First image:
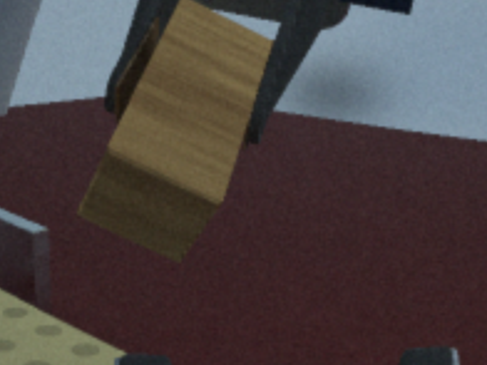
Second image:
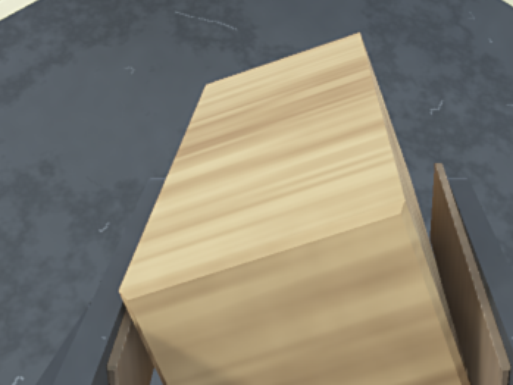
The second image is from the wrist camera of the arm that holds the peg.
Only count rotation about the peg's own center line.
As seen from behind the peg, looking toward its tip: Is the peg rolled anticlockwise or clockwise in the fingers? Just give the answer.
anticlockwise
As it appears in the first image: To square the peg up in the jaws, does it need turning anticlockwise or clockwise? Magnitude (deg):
anticlockwise, 19°
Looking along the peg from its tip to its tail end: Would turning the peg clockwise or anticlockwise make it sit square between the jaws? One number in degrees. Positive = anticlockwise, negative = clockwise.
19
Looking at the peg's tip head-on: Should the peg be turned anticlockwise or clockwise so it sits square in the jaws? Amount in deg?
anticlockwise, 19°
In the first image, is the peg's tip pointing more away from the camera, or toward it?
toward
